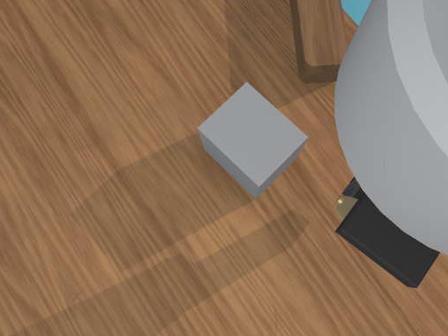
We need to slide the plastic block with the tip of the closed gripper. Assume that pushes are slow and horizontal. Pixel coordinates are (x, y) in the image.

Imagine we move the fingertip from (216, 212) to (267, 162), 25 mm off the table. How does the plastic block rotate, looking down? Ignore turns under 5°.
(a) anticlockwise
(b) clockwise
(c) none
a
